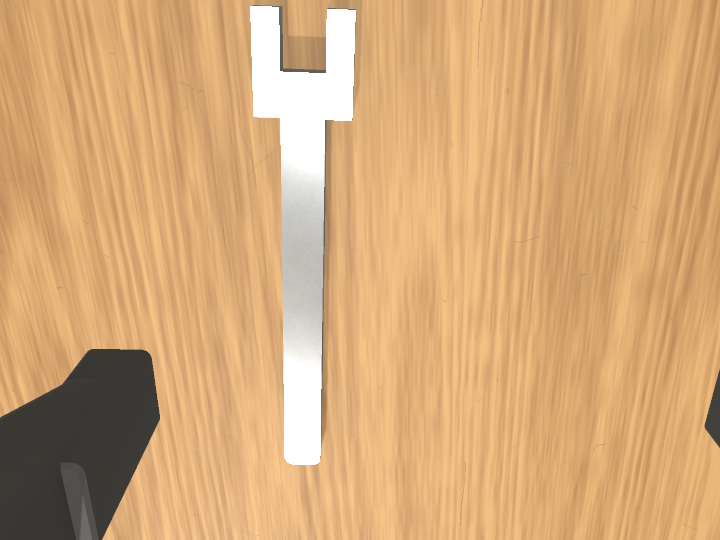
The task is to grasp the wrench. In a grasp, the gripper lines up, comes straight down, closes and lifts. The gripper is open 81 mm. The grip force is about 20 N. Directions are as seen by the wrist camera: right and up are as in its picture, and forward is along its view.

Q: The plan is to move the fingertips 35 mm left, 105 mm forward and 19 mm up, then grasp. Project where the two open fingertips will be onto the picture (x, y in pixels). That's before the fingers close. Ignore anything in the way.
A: (150, 265) and (413, 268)

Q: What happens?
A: The fingers miss it, and close on air.
